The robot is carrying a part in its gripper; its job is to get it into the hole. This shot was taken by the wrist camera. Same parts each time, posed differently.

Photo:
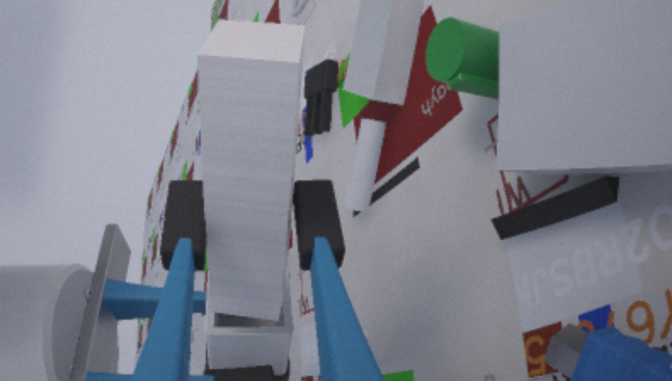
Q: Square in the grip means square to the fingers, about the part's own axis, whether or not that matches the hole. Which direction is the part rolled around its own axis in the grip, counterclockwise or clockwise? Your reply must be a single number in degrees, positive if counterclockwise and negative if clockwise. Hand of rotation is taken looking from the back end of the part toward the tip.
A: -10
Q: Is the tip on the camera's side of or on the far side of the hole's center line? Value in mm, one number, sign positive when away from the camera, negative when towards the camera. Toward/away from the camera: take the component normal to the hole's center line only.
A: -3.7
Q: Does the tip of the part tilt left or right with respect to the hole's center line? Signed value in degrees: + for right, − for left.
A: 0
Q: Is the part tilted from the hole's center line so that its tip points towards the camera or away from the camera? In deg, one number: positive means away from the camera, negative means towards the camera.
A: -4
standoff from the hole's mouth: 10.0 mm

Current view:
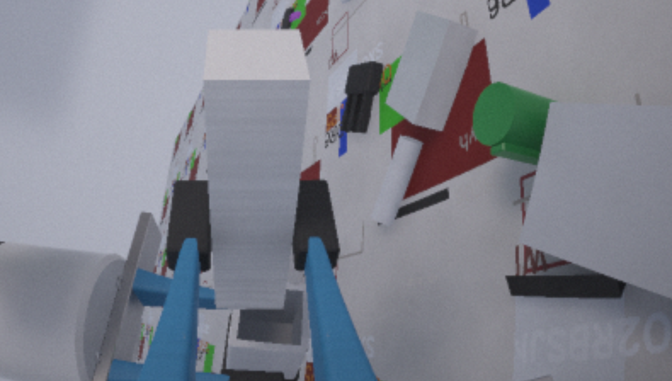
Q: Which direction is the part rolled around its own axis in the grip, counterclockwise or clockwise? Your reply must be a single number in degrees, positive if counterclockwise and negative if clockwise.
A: 0
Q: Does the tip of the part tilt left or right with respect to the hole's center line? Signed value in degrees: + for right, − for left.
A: 4
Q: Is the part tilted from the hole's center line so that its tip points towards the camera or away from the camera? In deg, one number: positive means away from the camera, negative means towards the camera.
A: -5
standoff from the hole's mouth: 23.1 mm
